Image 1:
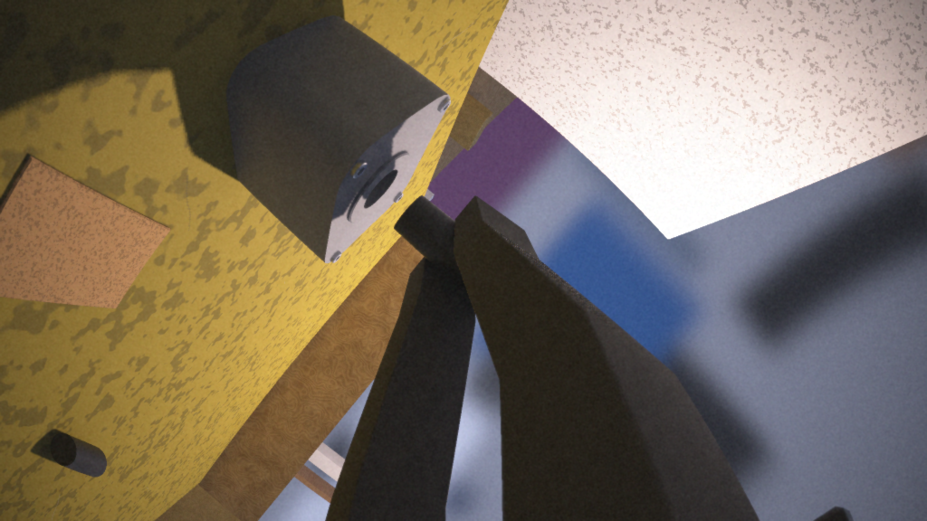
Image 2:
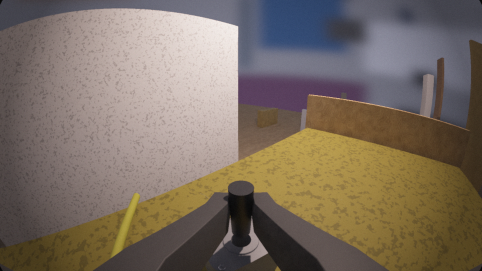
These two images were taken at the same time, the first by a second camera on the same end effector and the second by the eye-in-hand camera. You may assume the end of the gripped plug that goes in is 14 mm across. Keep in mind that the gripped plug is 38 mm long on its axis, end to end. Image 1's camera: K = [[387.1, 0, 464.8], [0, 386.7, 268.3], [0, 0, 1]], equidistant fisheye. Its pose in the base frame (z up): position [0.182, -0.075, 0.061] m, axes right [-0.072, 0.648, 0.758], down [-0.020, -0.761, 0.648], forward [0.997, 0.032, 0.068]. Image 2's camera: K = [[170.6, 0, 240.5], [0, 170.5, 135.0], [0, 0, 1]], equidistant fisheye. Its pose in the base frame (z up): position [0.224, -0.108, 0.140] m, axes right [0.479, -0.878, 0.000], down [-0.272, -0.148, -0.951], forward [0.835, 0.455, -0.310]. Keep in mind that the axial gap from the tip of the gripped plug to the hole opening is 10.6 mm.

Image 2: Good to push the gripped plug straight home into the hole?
Yes. It's lined up and straight, so slide it straight in.

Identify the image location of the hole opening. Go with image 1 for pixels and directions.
[381, 189]

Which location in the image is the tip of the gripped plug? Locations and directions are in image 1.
[408, 212]

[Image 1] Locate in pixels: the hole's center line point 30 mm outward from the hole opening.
[459, 255]

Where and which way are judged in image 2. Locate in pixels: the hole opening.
[241, 239]

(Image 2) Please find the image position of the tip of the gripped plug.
[241, 230]

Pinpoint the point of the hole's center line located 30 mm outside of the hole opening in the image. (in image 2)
[241, 211]

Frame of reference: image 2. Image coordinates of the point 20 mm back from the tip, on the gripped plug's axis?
[241, 210]

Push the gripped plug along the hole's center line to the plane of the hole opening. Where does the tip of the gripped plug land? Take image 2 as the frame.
[241, 239]

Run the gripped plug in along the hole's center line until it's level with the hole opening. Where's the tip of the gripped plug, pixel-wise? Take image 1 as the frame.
[381, 189]
